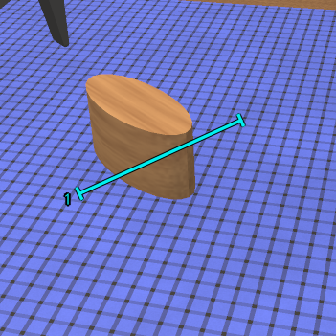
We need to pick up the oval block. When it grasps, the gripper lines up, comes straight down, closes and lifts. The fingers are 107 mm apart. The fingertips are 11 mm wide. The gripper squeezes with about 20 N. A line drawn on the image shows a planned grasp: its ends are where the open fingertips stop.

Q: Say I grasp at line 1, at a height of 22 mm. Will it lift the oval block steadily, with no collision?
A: Yes.
